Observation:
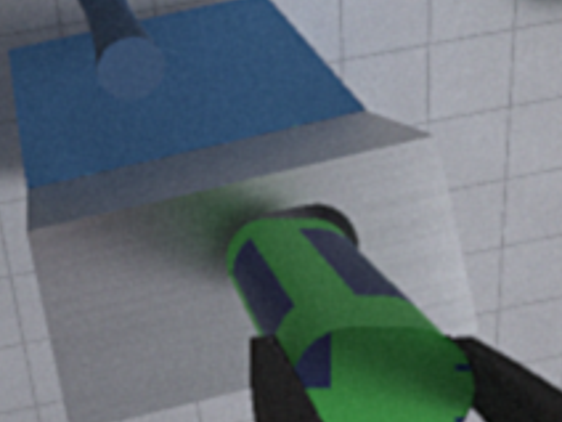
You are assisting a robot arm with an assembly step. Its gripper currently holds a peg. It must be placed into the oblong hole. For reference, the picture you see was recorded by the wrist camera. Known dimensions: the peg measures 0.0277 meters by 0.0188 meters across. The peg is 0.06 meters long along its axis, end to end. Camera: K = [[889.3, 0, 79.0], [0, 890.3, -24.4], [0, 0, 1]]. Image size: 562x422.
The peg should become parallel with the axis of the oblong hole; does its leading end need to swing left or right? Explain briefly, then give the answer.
Leading end at [289, 261]
50 mm back along its center line: [361, 359]
If it were straight, that would be at [378, 354]
The difference has a component of 16.4 px left
At about 6.01 px/mm, that's 16.4 / 6.01 = 2.7 mm
Its back end leans asin(2.7 / 50) = 3° that way, so its leading end points right
Answer: Left

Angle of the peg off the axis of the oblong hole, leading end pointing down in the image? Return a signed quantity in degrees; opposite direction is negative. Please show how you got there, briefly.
Leading end at [289, 261]
50 mm back along its center line: [361, 359]
If it were straight, that would be at [378, 354]
The difference has a component of 4.5 px down in the image
At about 6.17 px/mm, that's 4.5 / 6.17 = 0.7 mm
Its back end leans asin(0.7 / 50) = 1° that way, so its leading end points up in the image
Answer: -1

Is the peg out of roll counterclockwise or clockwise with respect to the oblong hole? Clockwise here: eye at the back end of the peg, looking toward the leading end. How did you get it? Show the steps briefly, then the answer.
Across its leading end, its midline runs from [227, 261] to [351, 261]
Matched to the oblong hole, that would run from [228, 274] to [349, 248]
So it's rolled about 12° clockwise
Answer: Clockwise

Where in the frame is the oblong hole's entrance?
[296, 252]

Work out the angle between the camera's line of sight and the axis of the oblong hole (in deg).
23°

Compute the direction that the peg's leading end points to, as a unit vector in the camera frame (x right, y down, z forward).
[0.00, 0.00, 1.00]

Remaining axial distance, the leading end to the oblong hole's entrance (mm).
5.5 mm

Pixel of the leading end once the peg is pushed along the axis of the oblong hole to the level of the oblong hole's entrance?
[282, 253]

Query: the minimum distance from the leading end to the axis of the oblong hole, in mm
3.3 mm
